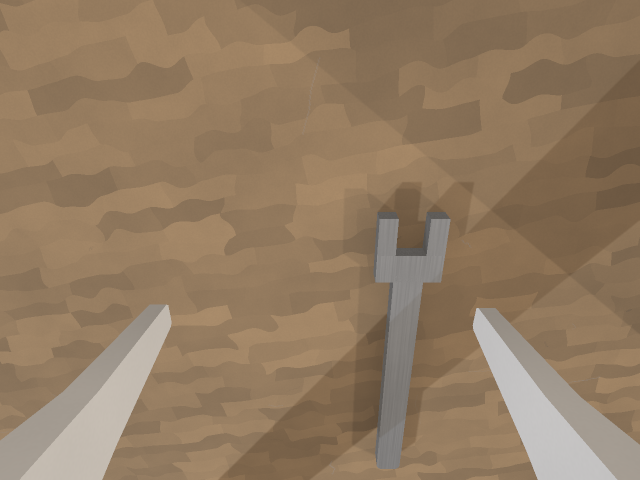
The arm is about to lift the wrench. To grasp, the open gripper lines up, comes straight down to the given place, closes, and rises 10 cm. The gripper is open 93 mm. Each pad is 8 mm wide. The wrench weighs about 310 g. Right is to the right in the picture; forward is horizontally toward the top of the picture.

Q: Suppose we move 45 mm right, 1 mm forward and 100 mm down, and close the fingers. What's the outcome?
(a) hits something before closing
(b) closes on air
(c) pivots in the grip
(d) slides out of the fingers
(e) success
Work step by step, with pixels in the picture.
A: Open fingertips: [320, 199] and [494, 200]
Their height above the table: 4 mm
Way in: clear.
Between the pads: nothing. They close 4 mm to the side of it.
Answer: b
